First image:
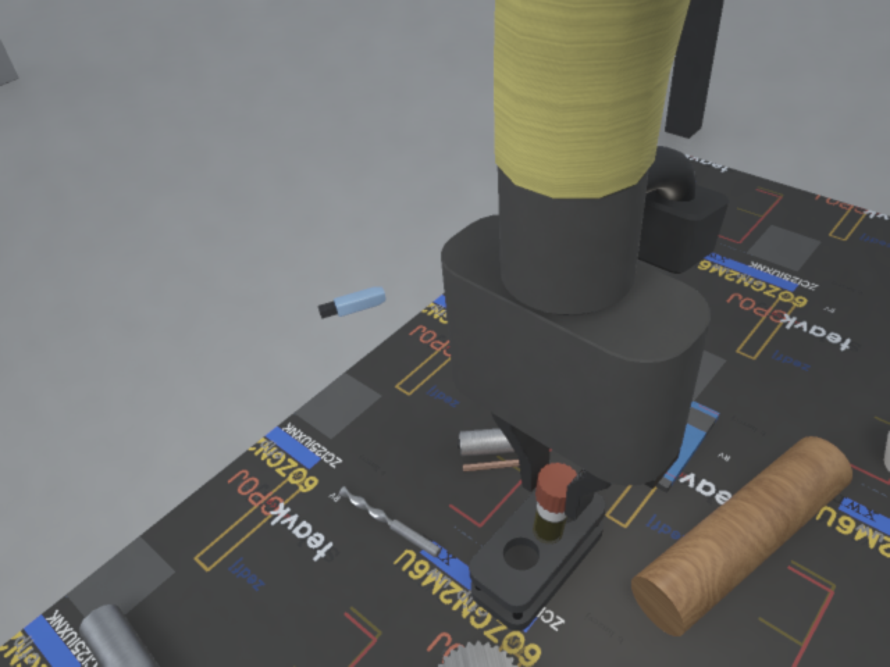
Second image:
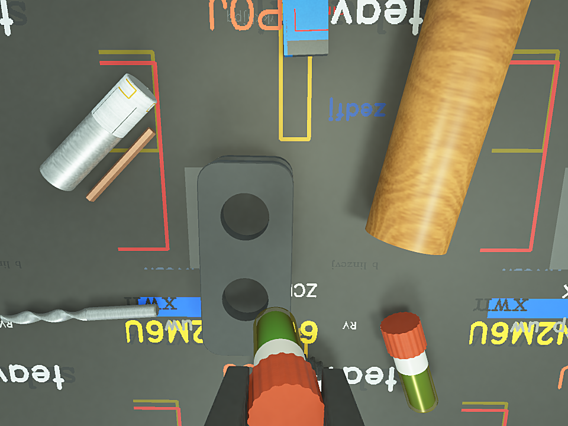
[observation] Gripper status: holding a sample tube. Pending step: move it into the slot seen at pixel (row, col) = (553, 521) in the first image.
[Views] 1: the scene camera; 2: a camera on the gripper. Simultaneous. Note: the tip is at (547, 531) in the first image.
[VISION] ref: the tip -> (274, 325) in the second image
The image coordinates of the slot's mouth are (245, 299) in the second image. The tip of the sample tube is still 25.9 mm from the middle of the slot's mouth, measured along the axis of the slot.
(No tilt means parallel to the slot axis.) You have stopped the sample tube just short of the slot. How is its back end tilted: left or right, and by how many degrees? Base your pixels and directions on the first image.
Right, 5°
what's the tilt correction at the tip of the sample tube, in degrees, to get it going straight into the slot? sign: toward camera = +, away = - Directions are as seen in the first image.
+2°
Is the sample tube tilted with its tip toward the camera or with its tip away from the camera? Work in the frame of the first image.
It's tilted 2° with its tip away from the camera.
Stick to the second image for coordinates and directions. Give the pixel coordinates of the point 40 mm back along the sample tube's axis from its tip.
(286, 415)
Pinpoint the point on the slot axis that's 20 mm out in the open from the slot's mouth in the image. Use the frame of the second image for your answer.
(239, 326)
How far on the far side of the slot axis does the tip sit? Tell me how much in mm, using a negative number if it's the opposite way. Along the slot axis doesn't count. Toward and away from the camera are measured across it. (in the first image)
-4
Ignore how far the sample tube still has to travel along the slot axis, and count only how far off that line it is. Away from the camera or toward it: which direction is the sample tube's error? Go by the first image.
Toward the camera.
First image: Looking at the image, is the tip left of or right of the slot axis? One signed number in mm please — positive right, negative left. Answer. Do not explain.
12
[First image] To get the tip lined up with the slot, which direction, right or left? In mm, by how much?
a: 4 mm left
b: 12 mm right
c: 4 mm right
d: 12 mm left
d
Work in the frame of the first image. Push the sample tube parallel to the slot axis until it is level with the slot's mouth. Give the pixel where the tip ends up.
(546, 561)
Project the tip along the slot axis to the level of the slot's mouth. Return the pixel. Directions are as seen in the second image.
(276, 290)
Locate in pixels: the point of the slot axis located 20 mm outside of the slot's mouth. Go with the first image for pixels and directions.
(521, 530)
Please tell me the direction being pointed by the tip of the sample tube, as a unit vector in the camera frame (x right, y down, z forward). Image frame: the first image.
[-0.01, 0.70, 0.71]
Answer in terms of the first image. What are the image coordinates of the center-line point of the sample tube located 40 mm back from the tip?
(558, 481)
